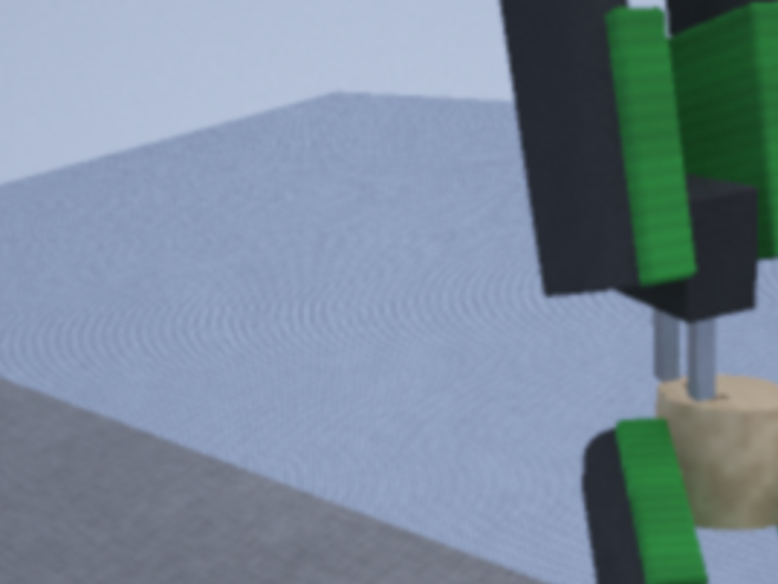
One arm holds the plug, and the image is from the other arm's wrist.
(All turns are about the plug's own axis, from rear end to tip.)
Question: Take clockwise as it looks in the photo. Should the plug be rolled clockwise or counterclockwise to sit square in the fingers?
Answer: Counterclockwise
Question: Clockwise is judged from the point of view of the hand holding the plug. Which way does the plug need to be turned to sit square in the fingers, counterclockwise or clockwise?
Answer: Counterclockwise
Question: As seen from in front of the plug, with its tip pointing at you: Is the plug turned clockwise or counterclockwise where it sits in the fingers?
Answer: Counterclockwise
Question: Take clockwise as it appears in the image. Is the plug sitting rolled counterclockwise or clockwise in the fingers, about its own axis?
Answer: Clockwise
